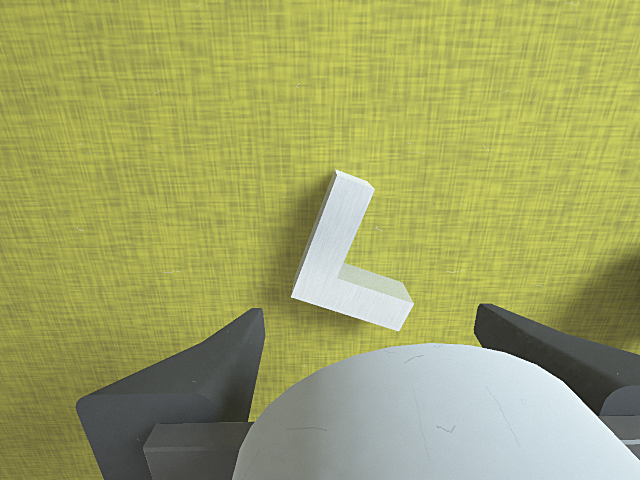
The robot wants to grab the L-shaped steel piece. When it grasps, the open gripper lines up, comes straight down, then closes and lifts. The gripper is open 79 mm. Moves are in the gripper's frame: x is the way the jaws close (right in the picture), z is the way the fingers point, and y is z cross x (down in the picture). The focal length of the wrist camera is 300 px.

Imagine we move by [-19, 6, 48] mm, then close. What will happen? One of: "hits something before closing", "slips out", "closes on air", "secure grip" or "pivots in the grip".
closes on air
